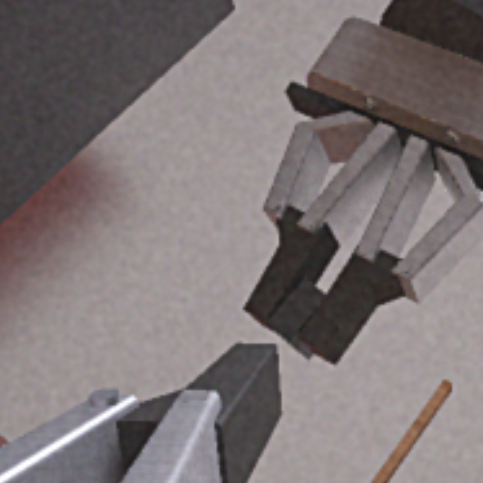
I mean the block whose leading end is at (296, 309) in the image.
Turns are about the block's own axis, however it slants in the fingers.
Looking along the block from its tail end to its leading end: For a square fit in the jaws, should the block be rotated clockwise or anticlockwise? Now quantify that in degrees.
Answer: clockwise, 9°
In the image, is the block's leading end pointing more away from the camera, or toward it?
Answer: toward
